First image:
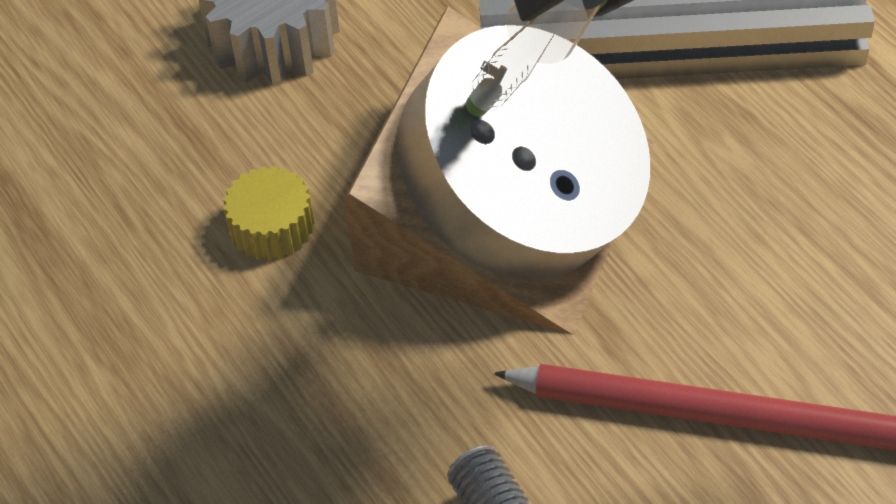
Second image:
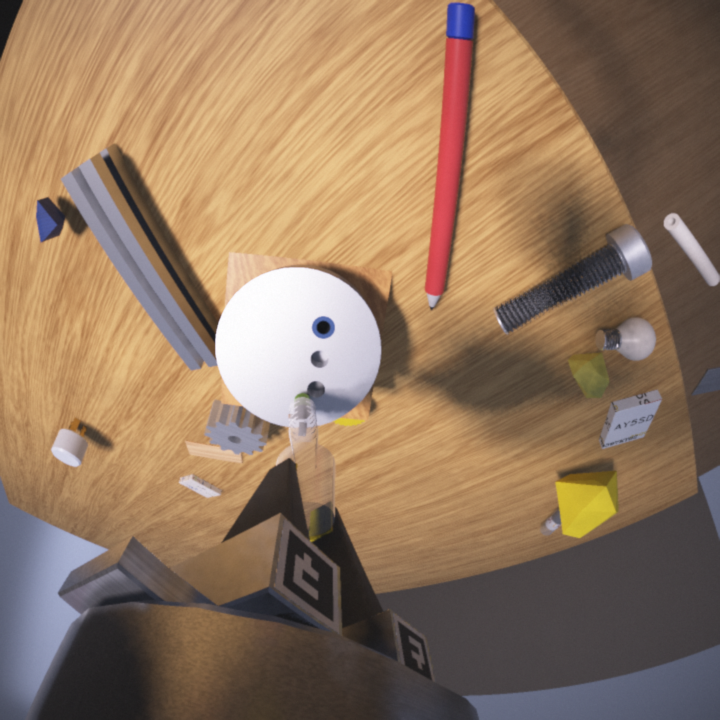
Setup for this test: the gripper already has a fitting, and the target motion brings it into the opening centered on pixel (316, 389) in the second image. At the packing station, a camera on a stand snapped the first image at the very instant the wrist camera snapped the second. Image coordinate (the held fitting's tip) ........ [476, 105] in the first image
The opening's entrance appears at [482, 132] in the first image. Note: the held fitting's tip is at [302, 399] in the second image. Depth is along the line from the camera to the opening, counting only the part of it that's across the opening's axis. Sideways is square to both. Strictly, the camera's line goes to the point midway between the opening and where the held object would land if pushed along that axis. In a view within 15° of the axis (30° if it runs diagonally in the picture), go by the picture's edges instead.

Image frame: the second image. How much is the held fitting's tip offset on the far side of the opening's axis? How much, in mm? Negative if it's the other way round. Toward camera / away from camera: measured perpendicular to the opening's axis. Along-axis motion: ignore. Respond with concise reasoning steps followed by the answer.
The second image: tip at [302, 399], opening at [316, 389]
The first image: tip at [476, 105], opening at [482, 132]
Let g be the gap along the axis, d the offset away from the second image's camera, and s the offset to the right in the second image
s ≈ -5.6 mm
In the second image it looks 5.4 mm out along the axis: 0.38 g + 0.92 d + 0.04 s = 5.4
In the first image it looks 4.2 mm out along the axis: 0.62 g - 0.17 d - 0.77 s = 4.2
Solving: g = 1.3 mm, d = 5.6 mm
Final answer: 5.6
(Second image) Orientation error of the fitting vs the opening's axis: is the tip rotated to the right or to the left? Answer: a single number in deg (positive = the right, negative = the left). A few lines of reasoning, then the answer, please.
Tip at [302, 399]
50 mm back along its center line: [306, 468]
If it were straight, that would be at [291, 460]
The difference has a component of 15.7 px to the right
At about 2.99 px/mm, that's 15.7 / 2.99 = 5.3 mm
Its rear end leans asin(5.3 / 50) = 6° that way, so its tip points to the left
Final answer: -6
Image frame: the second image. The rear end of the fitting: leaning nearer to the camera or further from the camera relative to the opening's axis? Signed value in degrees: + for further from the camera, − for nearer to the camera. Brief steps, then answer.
Tip at [302, 399]
50 mm back along its center line: [306, 468]
If it were straight, that would be at [291, 460]
The difference has a component of 6.4 px further from the camera
At about 2.46 px/mm, that's 6.4 / 2.46 = 2.6 mm
Its rear end leans asin(2.6 / 50) = 3° that way, so its tip points nearer to the camera
Final answer: 3
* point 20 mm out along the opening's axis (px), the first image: [514, 100]
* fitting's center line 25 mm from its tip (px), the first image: [508, 68]
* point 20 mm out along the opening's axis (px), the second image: [314, 408]
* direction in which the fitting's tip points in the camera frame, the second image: [-0.16, -0.37, 0.92]
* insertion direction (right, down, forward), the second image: [-0.06, -0.31, 0.95]
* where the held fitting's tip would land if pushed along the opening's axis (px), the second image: [302, 398]
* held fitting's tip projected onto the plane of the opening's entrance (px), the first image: [474, 107]
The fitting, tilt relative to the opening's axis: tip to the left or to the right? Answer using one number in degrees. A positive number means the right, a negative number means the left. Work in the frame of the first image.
2
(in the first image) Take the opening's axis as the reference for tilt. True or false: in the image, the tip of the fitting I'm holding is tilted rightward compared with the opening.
True
